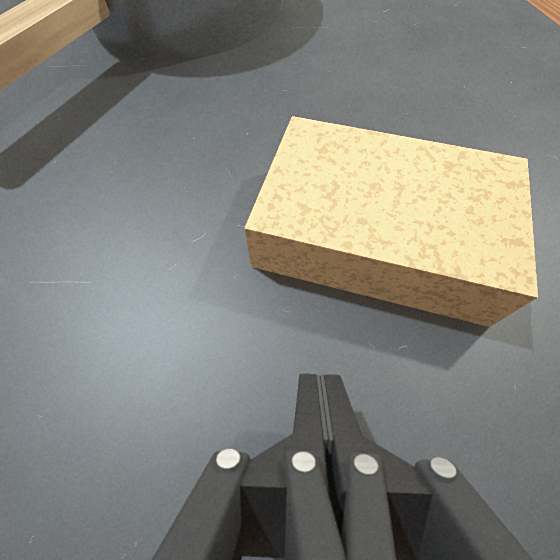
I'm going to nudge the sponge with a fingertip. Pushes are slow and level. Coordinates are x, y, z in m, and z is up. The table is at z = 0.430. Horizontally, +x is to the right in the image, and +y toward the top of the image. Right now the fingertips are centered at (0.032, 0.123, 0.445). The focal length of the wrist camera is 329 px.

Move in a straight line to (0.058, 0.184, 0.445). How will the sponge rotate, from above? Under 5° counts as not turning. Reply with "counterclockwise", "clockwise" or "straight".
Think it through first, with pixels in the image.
The push goes from (318, 402) to (375, 238).
In the image, it goes mostly up.
The center of mass is at (384, 214).
The push's line passes through the center of mass.
Pushing up, through the center of mass, slides it with almost no turn.
Answer: straight
